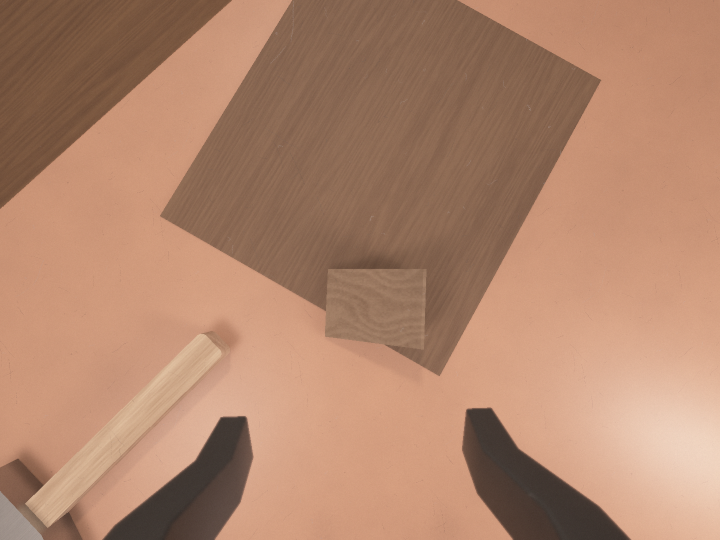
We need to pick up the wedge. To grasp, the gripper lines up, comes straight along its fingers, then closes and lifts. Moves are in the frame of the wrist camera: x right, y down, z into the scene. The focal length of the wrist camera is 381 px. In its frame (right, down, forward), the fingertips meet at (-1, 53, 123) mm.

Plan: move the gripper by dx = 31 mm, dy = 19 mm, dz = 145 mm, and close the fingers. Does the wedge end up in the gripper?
No

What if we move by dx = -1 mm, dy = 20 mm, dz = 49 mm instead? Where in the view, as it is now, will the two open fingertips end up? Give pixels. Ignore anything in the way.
(279, 433) and (432, 428)

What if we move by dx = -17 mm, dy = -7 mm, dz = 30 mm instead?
(230, 387) and (402, 381)
